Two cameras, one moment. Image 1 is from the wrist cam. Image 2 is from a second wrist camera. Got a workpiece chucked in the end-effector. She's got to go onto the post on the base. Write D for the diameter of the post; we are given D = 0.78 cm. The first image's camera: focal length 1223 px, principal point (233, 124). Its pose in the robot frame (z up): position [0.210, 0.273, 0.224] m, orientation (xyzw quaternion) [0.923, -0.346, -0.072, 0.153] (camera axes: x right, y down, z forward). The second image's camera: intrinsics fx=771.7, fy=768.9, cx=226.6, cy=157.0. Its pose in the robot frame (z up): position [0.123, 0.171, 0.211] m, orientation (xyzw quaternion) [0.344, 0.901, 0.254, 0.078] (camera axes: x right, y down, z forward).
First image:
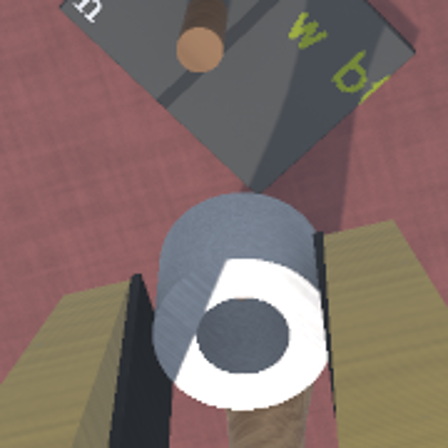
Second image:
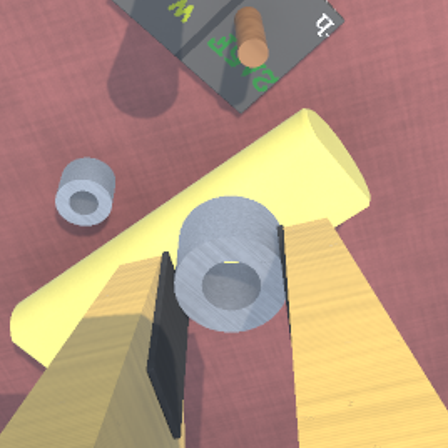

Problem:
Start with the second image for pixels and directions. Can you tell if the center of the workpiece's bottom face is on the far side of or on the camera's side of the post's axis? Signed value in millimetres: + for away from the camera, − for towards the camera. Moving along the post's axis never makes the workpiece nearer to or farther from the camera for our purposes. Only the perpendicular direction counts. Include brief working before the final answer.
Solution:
The second image: leading end at (230, 240), post at (253, 53)
The first image: leading end at (242, 263), post at (199, 50)
Let g be the gap along the axis, d the offset away from the second image's camera, and s the offset to the right in the second image
s ≈ -8.7 mm
In the second image it looks 29.8 mm out along the axis: 0.4 g + 0.92 d + 0.05 s = 29.8
In the first image it looks 21.0 mm out along the axis: 0.28 g - 0.92 d + 0.29 s = 21.0
Solving: g = 79.1 mm, d = -1.5 mm
Answer: -1.5
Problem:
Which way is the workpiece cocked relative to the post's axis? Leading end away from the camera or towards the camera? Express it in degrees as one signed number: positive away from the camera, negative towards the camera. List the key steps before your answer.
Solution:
If it were straight, the workpiece would be seen about 37° from end-on
It's seen about 31° from end-on
Its tail end leans 37 - 31 = 6° towards the camera, so its leading end points away from the camera
Answer: 6
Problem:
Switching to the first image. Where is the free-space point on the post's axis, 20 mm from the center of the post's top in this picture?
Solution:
(192, 86)
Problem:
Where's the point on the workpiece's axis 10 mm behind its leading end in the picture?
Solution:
(242, 317)
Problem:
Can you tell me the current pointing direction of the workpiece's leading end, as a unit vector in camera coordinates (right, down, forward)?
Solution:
[0.00, -0.42, 0.91]
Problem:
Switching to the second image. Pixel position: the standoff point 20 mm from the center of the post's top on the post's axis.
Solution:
(258, 87)
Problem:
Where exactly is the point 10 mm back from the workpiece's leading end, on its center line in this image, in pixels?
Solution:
(231, 274)
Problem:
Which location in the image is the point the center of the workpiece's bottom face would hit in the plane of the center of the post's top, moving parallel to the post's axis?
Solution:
(218, 52)
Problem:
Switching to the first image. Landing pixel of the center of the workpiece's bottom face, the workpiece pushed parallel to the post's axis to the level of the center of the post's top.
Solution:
(252, 53)
